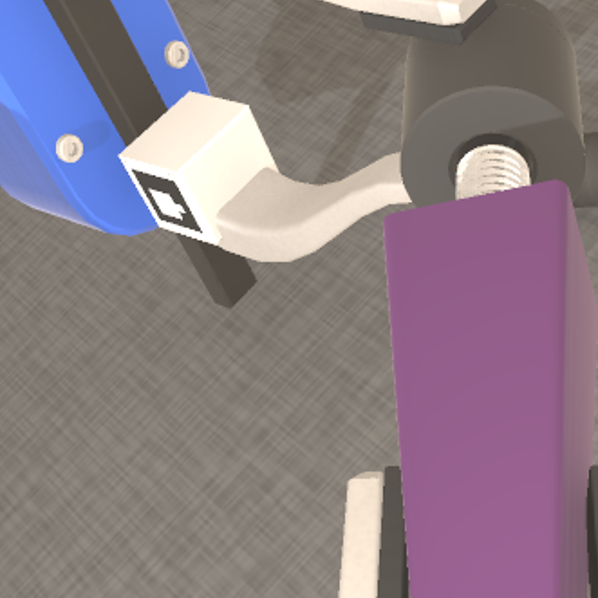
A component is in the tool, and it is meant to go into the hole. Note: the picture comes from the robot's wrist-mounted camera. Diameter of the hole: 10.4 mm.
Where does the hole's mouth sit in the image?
(493, 169)
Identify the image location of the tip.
(493, 174)
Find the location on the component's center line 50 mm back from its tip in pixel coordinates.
(498, 459)
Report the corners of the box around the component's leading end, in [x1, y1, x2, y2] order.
[457, 143, 529, 203]
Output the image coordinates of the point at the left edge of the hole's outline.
(454, 170)
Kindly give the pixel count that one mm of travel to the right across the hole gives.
7.5
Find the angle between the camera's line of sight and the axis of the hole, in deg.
36°
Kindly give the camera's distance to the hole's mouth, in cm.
17.2 cm
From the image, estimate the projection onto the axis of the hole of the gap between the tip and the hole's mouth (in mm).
1 mm
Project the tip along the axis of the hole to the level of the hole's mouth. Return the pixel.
(493, 169)
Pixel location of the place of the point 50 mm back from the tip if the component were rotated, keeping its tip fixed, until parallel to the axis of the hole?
(498, 459)
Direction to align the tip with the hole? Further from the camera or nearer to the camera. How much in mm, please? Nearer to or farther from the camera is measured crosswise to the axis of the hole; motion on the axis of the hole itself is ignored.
0 mm
